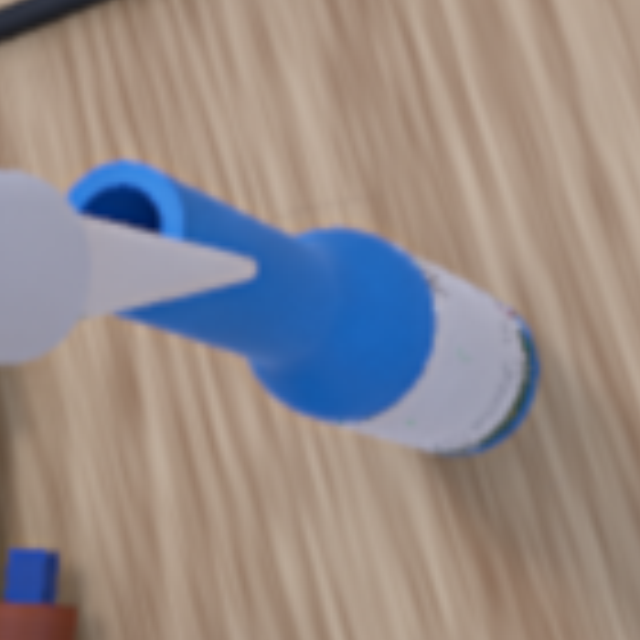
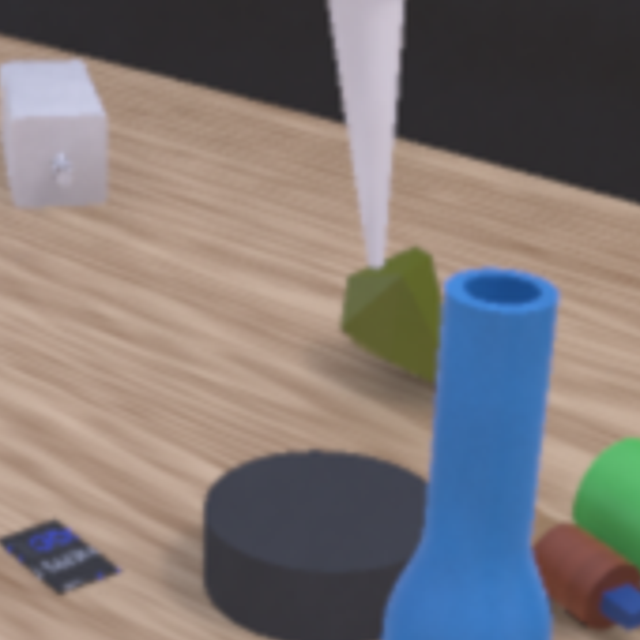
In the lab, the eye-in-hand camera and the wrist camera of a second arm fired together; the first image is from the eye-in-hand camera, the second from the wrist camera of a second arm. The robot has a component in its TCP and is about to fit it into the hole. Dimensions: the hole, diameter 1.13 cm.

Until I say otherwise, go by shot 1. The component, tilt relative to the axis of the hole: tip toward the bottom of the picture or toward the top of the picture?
up

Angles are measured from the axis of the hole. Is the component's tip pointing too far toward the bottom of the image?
No

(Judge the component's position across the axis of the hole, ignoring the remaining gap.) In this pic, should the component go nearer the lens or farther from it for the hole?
Farther

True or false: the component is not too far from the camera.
True
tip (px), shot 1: (246, 268)
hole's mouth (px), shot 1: (116, 235)
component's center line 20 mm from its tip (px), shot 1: (142, 268)
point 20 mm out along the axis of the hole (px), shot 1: (8, 191)
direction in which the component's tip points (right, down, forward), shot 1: [0.40, 0.00, 0.91]
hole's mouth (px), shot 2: (502, 289)
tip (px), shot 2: (376, 265)
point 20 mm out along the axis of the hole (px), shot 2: (514, 156)
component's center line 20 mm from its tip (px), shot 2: (370, 121)
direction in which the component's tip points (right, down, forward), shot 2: [0.03, 0.97, 0.23]
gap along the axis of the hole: 5.0 mm
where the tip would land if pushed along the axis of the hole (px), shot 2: (373, 298)
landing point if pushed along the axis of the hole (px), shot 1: (268, 278)
